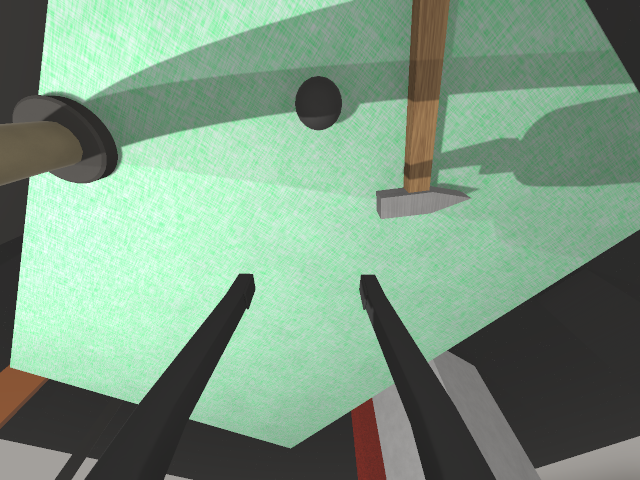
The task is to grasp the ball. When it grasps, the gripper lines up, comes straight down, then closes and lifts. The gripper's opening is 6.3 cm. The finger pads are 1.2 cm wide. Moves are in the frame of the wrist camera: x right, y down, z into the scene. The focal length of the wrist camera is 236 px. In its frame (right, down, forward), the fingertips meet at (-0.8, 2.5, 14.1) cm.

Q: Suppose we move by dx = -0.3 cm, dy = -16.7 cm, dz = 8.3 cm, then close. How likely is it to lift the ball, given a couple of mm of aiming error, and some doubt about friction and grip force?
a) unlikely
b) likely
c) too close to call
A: c

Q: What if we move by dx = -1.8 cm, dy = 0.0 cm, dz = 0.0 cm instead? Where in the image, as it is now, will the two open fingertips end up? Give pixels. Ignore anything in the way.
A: (224, 281) and (330, 282)

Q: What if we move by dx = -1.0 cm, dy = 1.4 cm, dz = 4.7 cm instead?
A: (258, 288) and (337, 289)

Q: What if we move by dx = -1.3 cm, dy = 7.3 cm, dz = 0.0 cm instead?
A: (233, 403) and (338, 404)

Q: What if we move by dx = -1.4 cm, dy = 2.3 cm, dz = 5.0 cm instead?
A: (254, 298) and (332, 299)
